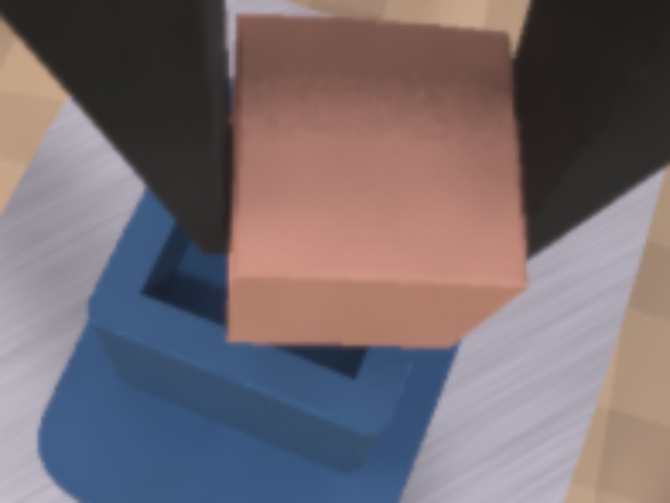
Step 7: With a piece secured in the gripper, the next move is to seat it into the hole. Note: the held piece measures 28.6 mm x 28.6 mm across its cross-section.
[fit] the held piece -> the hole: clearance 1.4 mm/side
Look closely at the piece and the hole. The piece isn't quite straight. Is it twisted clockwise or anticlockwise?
anticlockwise
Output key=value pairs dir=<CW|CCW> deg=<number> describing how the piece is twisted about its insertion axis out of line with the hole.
dir=CCW deg=23
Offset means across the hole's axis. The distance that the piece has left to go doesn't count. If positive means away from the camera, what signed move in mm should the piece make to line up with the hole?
+2.3 mm
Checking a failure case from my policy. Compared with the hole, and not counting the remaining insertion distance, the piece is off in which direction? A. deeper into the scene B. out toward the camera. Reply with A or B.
B
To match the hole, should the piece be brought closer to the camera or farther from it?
Farther
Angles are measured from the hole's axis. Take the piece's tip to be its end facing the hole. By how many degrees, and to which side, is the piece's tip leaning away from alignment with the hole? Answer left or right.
3 degrees, left
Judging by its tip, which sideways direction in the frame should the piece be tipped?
Right
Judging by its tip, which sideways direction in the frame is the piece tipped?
Left
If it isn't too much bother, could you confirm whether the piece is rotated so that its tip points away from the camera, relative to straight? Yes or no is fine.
Yes
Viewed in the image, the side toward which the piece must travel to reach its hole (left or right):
Left
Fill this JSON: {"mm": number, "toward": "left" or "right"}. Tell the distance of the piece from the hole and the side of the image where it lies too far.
{"mm": 6.4, "toward": "right"}
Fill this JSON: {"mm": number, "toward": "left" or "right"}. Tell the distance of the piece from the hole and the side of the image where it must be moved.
{"mm": 6.4, "toward": "left"}
